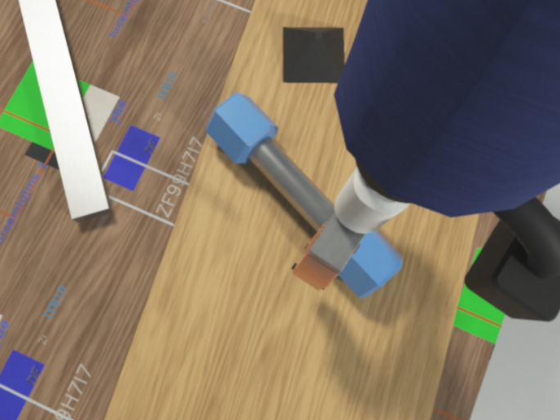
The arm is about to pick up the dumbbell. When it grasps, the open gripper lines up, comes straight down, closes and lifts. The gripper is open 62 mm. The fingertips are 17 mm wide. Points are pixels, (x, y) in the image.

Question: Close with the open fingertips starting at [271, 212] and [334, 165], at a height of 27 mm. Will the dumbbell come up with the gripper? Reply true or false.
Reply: false
